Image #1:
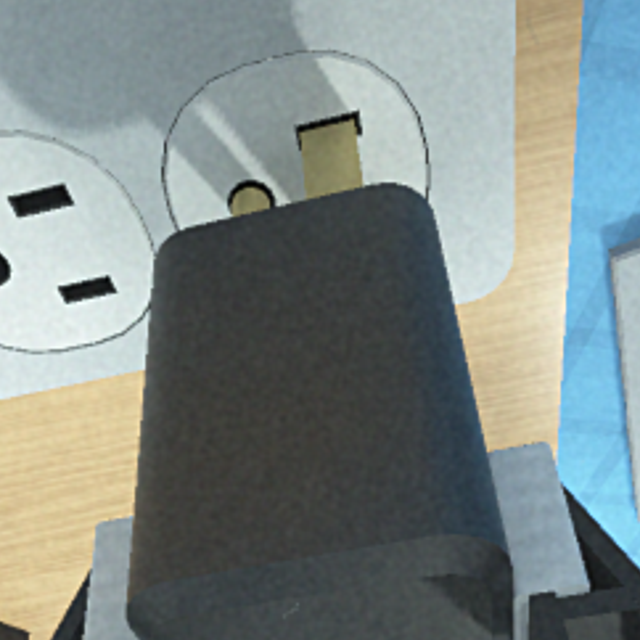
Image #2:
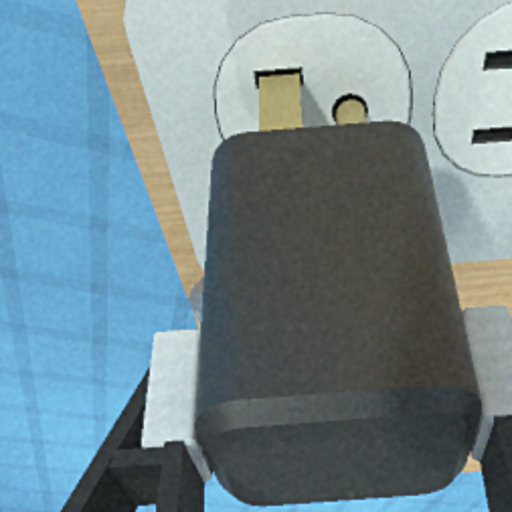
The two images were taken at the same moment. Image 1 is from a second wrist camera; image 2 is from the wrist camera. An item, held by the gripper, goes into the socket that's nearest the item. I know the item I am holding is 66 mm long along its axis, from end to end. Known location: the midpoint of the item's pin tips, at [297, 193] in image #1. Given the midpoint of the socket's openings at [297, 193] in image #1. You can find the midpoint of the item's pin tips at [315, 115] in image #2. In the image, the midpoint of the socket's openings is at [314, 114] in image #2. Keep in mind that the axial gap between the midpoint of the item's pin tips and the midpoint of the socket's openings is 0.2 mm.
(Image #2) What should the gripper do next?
It's lined up and straight, so push it straight in.
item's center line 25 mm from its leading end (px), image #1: [306, 327]
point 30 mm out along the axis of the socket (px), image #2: [323, 240]
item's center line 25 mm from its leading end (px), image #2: [322, 217]
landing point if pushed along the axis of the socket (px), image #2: [315, 114]
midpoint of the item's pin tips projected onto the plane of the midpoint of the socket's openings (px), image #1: [297, 193]
